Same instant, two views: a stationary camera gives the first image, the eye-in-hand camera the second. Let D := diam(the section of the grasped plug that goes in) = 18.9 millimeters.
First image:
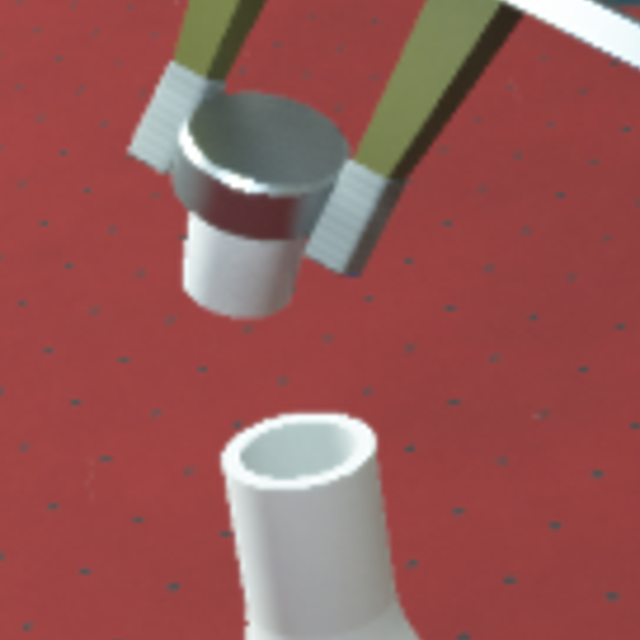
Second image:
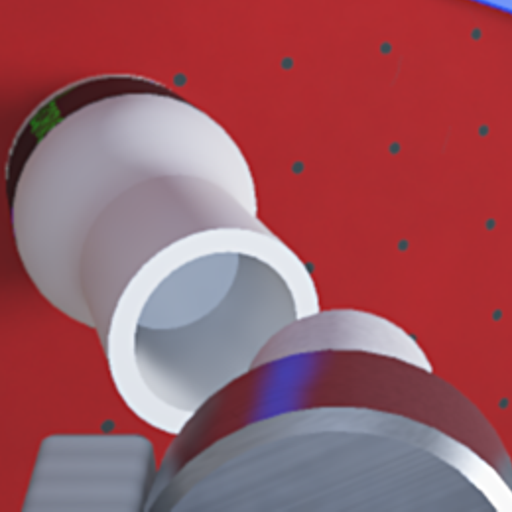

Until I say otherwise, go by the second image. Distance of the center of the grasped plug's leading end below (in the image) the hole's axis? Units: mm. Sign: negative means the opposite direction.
-5.2
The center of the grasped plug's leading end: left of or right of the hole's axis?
Right
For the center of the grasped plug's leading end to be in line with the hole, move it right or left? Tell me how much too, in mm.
Left, 3.1 mm
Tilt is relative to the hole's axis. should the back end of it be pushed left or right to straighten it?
right
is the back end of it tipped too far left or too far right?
left
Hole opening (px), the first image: (298, 449)
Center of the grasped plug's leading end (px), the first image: (237, 283)
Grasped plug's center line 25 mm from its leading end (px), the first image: (263, 155)
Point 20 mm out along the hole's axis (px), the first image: (282, 341)
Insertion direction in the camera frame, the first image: [0.15, 0.90, 0.41]
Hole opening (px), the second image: (218, 332)
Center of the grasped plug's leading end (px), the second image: (339, 404)
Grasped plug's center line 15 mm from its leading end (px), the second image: (337, 499)
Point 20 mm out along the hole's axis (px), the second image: (267, 406)
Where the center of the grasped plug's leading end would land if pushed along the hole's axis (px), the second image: (243, 286)
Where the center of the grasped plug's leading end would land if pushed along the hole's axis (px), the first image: (265, 461)
